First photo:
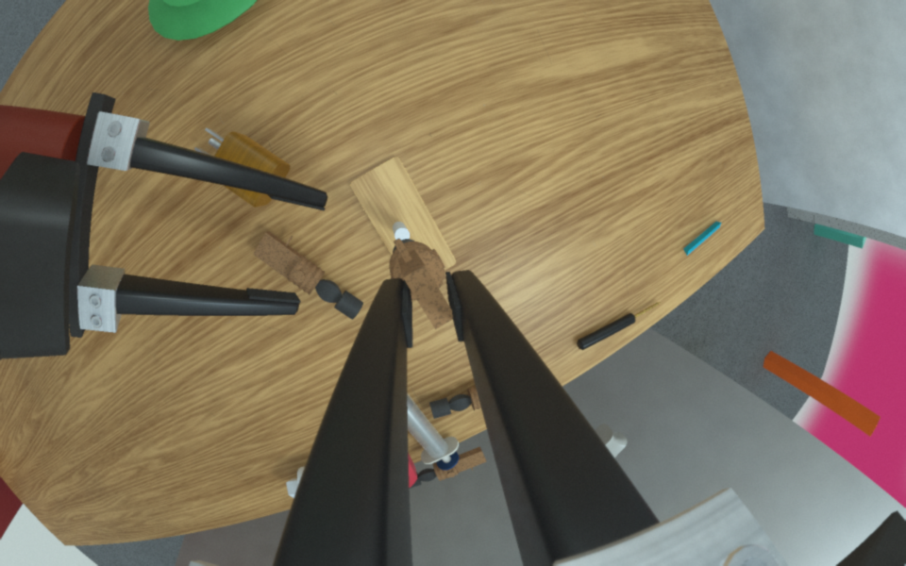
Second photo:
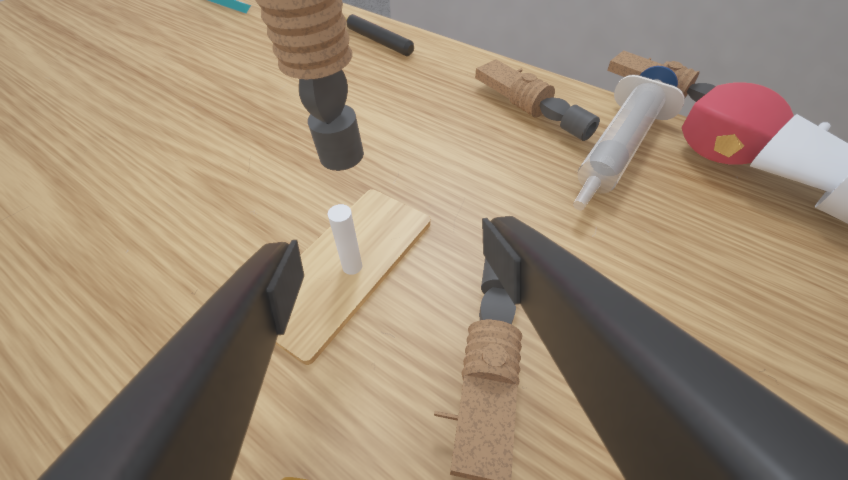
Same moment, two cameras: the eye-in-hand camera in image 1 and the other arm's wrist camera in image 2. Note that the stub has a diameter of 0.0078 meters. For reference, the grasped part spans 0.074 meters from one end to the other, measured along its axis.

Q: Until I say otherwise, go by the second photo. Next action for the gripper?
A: Swing the grasped part's back end 3° right, pivoting on its leading end. Shift the grasped part 5 mm left and 1 mm closer to the camera. Then guide it straight on.
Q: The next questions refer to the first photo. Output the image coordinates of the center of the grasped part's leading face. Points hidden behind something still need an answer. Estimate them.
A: x=406, y=252
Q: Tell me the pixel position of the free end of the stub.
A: x=402, y=235
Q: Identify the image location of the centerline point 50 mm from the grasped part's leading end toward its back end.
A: x=419, y=276
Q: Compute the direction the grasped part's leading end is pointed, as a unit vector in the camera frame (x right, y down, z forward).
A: [-0.21, -0.24, 0.95]
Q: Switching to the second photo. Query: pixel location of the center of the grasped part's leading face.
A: x=341, y=156
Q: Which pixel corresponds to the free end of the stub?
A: x=339, y=212
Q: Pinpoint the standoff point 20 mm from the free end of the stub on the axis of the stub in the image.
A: x=328, y=167
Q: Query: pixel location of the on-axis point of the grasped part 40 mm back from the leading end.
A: x=304, y=19
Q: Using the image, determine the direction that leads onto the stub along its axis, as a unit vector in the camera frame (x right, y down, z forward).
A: [0.01, 0.63, 0.78]
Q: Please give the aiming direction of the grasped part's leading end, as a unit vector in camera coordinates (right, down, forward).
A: [0.05, 0.61, 0.79]
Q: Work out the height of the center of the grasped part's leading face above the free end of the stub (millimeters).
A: 22 mm
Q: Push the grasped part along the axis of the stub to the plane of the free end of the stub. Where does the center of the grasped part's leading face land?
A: x=352, y=207
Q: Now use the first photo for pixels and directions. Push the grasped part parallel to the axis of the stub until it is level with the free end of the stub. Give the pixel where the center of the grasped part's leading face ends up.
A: x=403, y=244
